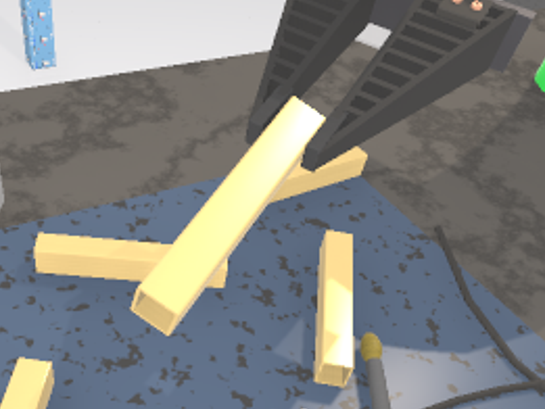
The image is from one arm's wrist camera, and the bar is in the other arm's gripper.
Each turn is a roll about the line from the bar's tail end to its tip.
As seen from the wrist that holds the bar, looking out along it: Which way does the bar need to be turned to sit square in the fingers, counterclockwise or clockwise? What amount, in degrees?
Clockwise, 14°

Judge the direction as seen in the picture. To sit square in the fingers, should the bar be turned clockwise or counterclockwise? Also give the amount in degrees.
Counterclockwise, 14°
